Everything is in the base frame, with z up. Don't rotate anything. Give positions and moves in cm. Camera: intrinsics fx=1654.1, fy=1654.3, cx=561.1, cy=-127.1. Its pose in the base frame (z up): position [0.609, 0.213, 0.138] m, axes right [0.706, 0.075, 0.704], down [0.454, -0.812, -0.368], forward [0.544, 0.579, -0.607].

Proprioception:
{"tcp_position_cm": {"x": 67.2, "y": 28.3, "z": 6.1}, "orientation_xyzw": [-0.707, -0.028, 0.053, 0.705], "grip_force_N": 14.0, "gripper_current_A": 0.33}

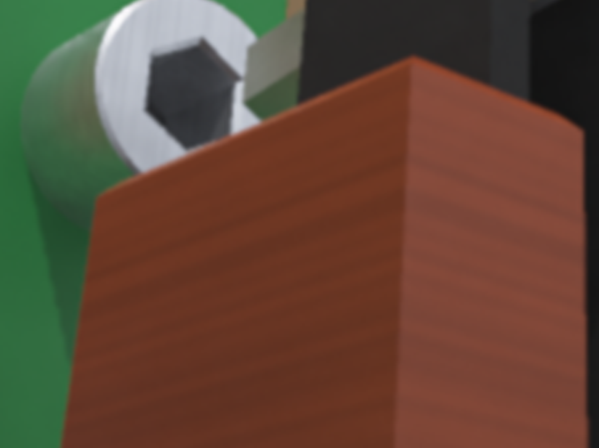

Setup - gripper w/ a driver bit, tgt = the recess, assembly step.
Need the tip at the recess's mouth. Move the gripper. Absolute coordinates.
{"x": 67.2, "y": 28.7, "z": 4.7}
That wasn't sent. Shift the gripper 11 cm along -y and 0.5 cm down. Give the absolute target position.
{"x": 67.2, "y": 17.3, "z": 5.6}
